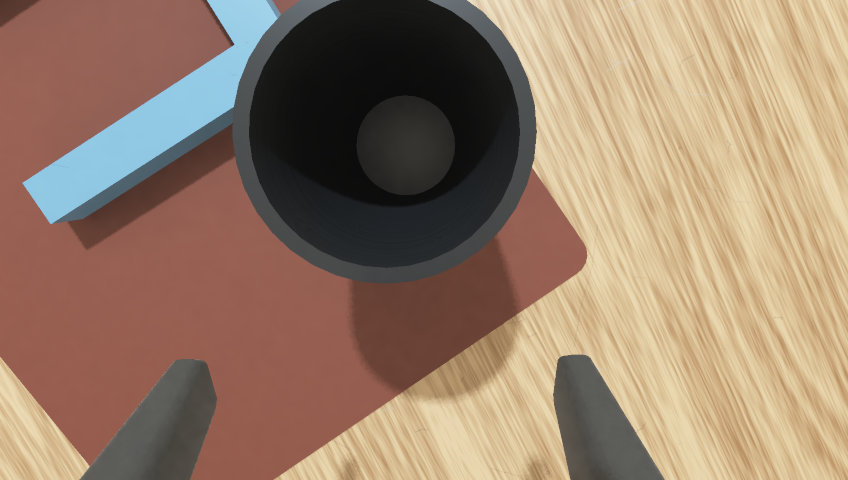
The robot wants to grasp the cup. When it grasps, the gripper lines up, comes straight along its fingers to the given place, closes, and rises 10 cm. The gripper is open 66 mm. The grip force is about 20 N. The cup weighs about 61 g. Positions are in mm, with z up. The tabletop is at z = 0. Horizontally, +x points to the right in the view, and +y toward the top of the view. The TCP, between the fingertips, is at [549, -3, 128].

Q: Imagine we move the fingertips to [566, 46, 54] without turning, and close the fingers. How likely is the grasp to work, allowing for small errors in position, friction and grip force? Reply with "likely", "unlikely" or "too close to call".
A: unlikely
